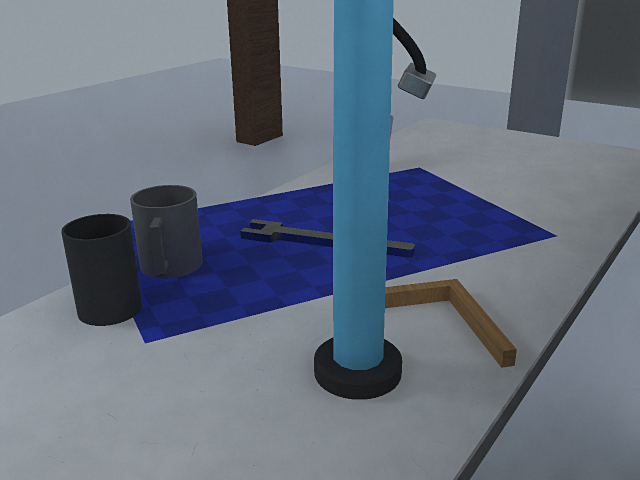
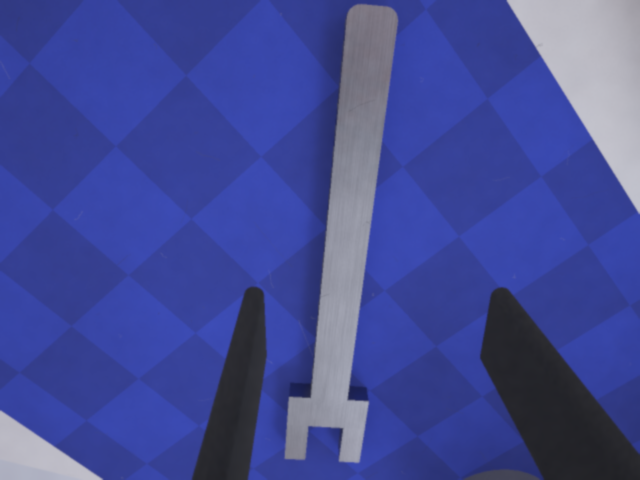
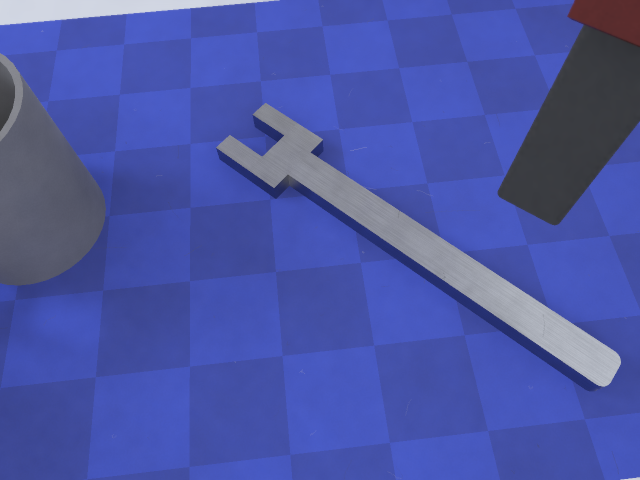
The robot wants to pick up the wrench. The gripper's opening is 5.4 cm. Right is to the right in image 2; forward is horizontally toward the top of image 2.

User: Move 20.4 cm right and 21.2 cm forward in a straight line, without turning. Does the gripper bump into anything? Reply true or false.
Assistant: false
